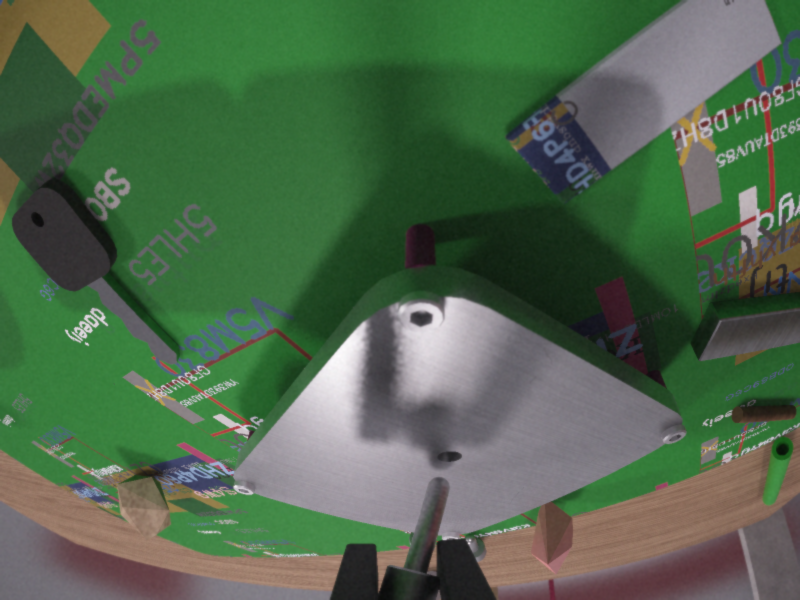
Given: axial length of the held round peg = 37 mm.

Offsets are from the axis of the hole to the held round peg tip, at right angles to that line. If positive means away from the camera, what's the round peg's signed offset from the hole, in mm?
+7.5 mm
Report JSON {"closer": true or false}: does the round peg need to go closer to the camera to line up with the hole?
{"closer": true}
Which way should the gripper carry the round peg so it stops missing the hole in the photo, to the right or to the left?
It should carry it to the right.
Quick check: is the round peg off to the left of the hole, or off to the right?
It's off to the left.
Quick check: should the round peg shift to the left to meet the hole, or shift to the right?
It should shift to the right.
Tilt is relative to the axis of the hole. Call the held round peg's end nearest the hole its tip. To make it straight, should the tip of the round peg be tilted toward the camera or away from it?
The tip should be tilted 7° away from the camera.
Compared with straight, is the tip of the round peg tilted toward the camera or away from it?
The tip is tilted 7° toward the camera.
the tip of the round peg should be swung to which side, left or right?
left
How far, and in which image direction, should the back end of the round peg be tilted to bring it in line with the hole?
15° to the right
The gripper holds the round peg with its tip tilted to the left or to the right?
The tip is tilted to the right.
